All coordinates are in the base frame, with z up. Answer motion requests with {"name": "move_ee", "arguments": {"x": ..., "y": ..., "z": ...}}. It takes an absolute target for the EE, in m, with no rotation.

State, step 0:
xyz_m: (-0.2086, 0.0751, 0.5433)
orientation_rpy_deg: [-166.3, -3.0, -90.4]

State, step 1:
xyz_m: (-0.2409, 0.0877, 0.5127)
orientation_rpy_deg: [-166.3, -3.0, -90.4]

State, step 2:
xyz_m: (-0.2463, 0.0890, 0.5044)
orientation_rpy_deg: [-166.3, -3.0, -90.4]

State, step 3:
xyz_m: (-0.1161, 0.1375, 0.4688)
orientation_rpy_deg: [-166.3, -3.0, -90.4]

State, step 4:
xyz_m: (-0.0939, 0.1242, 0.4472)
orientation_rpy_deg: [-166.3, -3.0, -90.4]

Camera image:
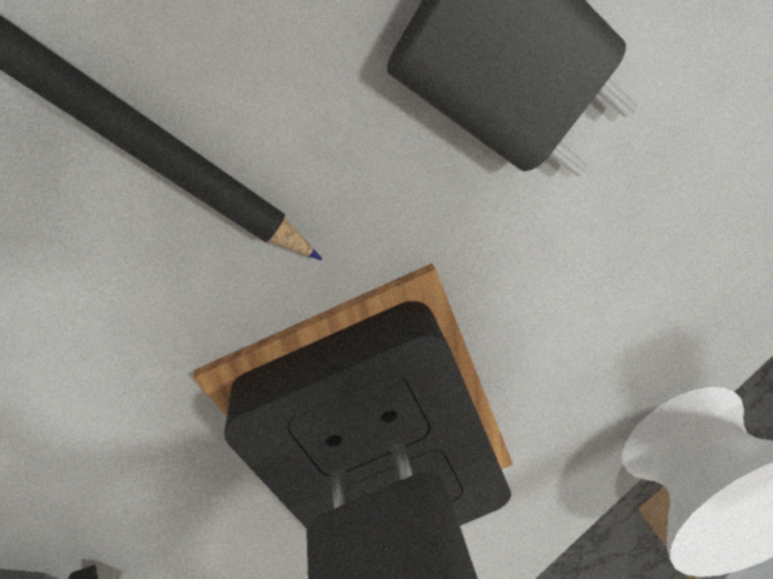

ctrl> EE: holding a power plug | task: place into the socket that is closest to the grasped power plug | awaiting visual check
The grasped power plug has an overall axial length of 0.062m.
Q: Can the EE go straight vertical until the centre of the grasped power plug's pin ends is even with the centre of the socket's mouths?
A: {"name": "move_ee", "arguments": {"x": -0.0939, "y": 0.1242, "z": 0.4353}}
